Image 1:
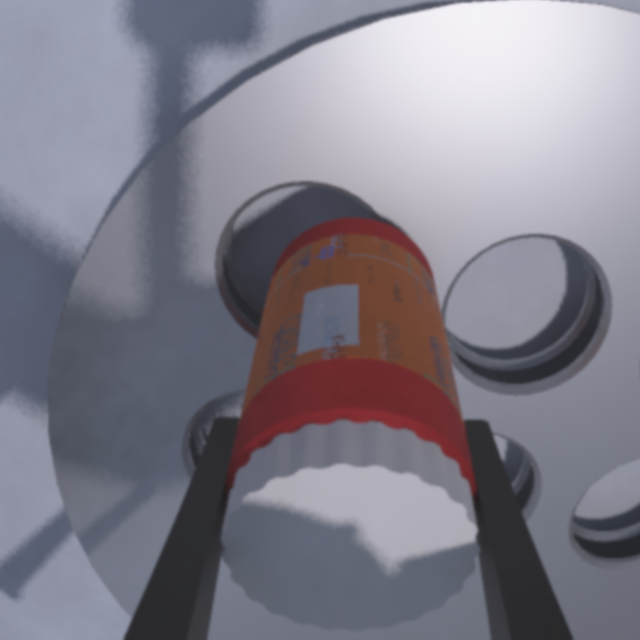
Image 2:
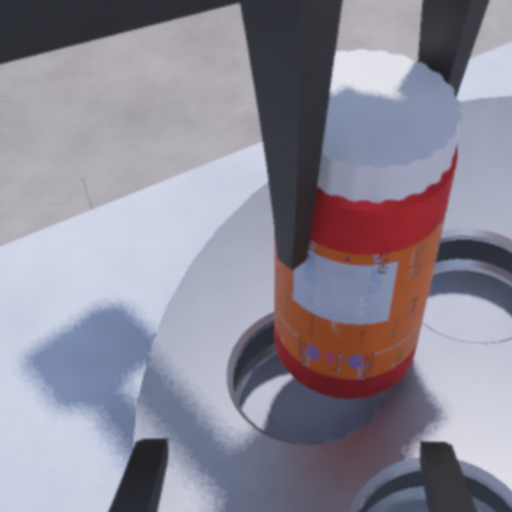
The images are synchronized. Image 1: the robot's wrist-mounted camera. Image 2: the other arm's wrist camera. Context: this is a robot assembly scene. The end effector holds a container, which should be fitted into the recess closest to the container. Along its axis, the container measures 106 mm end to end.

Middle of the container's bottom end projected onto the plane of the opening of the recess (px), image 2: (345,350)
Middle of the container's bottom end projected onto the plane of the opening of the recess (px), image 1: (352,282)
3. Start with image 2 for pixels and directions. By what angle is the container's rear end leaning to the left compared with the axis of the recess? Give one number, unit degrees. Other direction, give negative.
-3.7
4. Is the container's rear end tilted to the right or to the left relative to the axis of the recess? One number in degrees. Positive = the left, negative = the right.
-3.7
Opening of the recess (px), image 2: (309,368)
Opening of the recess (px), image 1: (306,271)
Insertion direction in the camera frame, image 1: [-0.01, -0.21, 0.98]
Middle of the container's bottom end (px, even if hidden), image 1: (352,290)
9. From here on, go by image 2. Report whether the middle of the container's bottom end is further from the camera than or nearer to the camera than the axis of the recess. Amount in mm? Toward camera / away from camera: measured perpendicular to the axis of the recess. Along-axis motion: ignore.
Further, 7.5 mm
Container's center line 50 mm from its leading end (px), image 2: (355,244)
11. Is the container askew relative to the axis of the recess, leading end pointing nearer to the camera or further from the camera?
Further
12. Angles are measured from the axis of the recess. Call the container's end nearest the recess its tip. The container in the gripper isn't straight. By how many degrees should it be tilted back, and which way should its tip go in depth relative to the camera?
4.3°, tip toward the camera
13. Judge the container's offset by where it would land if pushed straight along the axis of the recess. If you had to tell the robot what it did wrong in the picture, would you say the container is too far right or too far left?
I'd say it's too far right.
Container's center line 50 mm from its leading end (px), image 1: (351,385)
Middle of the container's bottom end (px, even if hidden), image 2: (344,337)
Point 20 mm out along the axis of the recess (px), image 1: (302,295)
